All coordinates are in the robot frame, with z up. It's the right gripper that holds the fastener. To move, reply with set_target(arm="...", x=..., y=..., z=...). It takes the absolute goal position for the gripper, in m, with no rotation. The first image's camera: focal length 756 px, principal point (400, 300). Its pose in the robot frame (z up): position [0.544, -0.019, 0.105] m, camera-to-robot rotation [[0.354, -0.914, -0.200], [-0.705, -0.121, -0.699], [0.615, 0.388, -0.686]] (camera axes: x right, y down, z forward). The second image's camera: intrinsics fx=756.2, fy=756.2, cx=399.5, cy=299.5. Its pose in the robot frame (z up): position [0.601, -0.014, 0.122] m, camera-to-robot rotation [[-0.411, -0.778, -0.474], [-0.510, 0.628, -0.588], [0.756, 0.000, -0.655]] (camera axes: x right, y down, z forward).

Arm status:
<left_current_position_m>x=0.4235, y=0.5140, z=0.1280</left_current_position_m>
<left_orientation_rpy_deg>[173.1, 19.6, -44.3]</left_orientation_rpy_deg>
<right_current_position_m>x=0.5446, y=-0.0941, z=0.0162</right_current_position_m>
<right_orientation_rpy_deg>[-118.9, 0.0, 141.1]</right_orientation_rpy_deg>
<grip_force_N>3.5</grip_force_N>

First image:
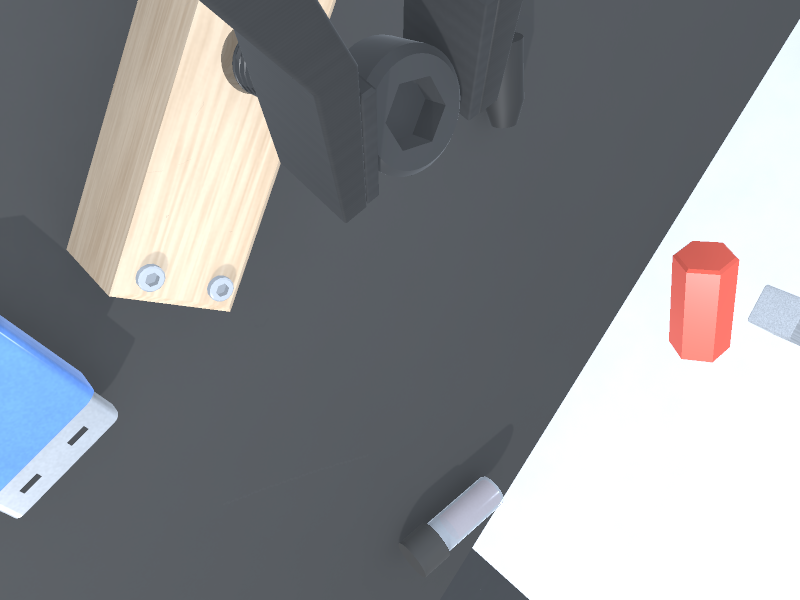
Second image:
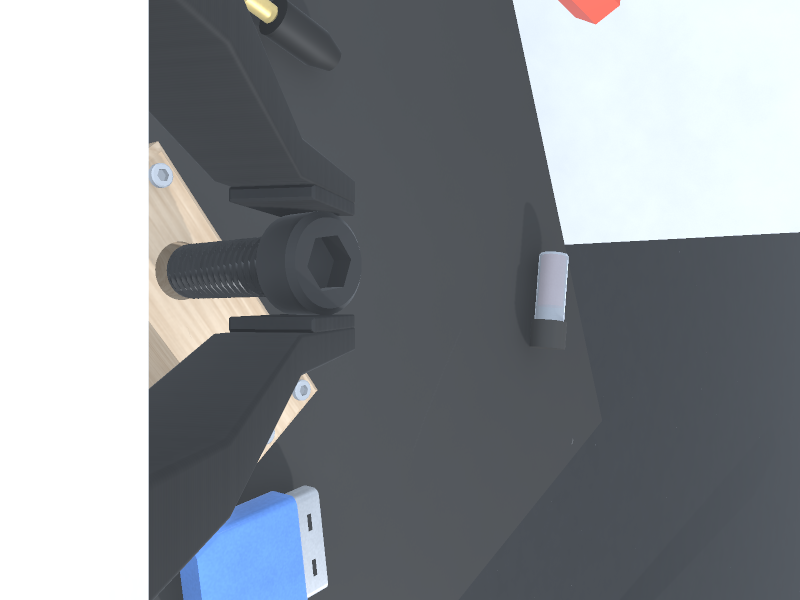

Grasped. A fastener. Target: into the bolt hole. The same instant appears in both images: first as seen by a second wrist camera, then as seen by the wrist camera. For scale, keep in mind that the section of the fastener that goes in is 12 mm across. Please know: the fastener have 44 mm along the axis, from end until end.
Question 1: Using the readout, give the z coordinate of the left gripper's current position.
0.1280
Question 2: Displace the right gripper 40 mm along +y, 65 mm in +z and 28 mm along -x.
set_target(arm="right", x=0.5166, y=-0.0541, z=0.0812)
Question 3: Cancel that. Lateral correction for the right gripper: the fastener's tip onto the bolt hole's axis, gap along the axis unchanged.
set_target(arm="right", x=0.5449, y=-0.0941, z=0.0162)
